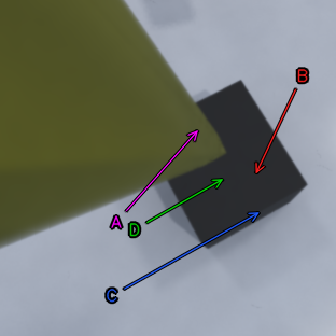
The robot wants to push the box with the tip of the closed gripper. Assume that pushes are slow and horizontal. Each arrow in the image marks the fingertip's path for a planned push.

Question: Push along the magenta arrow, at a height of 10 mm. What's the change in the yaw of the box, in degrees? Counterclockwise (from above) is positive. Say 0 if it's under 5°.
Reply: -36
